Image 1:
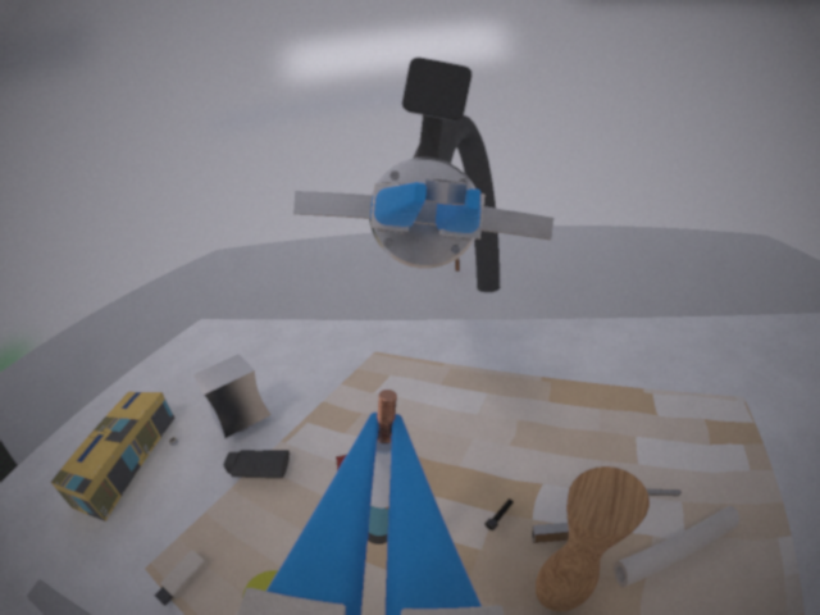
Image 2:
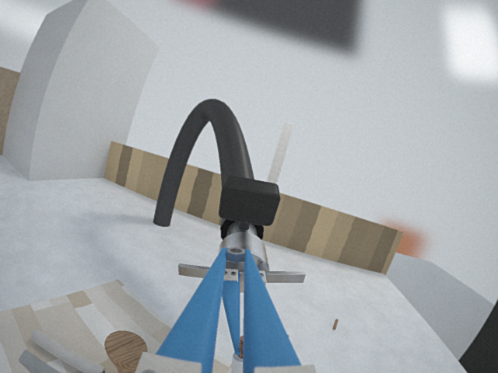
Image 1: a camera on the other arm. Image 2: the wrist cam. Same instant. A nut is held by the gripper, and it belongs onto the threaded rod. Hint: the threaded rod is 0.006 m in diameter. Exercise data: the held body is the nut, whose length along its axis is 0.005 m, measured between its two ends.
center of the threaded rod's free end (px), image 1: [388, 394]
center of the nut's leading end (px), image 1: [443, 201]
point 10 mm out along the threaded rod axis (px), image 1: [390, 368]
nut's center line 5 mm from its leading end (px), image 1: [446, 181]
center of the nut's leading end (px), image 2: [235, 259]
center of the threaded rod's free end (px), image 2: [244, 337]
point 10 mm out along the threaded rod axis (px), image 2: [245, 327]
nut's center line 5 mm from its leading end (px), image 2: [236, 250]
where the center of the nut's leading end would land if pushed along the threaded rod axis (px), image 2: [229, 337]
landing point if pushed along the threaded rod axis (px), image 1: [418, 396]

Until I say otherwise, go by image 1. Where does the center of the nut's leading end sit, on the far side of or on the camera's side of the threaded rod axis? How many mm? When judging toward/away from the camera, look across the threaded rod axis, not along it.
far side, 1 mm

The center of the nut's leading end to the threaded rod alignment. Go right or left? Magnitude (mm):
left, 10 mm

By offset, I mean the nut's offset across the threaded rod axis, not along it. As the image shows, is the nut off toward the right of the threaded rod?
Yes

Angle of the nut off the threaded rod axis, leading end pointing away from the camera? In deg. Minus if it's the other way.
0.0

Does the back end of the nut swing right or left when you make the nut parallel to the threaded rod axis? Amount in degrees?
right, 0.2 degrees
